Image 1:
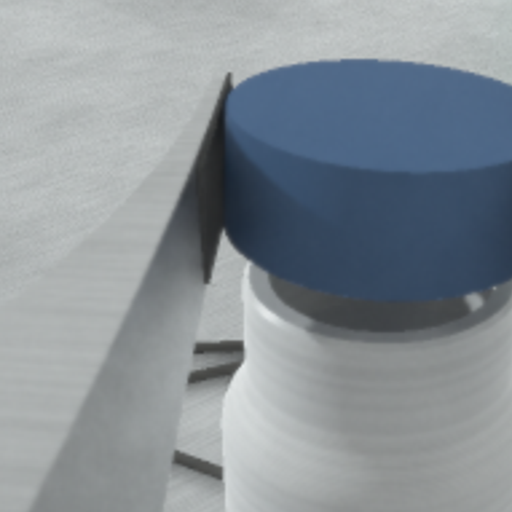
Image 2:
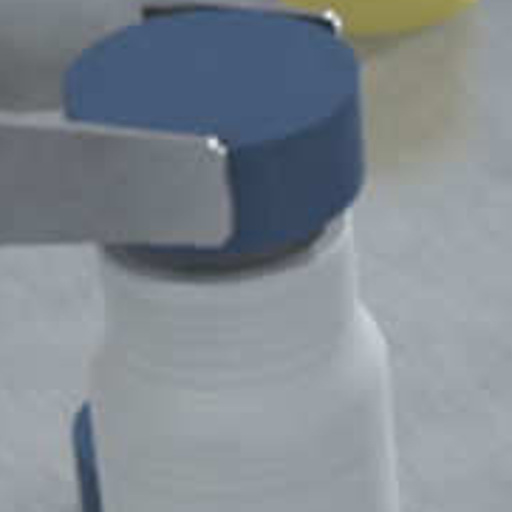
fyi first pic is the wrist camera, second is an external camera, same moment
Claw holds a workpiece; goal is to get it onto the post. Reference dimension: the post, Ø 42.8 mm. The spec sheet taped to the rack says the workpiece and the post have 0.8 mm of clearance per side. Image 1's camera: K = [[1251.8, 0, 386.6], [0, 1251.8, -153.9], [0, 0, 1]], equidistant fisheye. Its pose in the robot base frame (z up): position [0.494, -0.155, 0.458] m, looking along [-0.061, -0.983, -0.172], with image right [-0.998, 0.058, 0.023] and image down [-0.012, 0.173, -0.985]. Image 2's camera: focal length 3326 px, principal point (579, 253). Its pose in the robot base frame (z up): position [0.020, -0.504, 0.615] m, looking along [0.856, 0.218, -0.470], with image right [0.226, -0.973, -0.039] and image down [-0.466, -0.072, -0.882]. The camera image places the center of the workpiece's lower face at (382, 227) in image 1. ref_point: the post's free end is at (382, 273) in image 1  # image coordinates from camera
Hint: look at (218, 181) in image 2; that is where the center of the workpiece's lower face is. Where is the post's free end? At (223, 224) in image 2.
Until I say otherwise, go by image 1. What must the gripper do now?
Tilt the workpiece's upper end 3° left and 2° to the near side, pivoting on its leading end. Then guide it straight on.
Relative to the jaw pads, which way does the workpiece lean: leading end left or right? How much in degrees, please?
4° left
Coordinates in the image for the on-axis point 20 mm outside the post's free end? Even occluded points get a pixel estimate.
(385, 156)
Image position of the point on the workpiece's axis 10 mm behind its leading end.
(387, 167)
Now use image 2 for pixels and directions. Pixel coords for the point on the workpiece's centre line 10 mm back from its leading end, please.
(214, 127)
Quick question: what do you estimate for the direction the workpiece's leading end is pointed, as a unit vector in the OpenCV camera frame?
[0.01, 0.86, 0.52]
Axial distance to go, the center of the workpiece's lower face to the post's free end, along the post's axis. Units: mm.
8.1 mm
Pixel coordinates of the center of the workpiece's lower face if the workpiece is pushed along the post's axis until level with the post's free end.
(223, 224)
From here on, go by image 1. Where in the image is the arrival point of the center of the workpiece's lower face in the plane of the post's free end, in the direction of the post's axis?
(381, 273)
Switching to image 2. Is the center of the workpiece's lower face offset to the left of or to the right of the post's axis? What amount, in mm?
0.0 mm
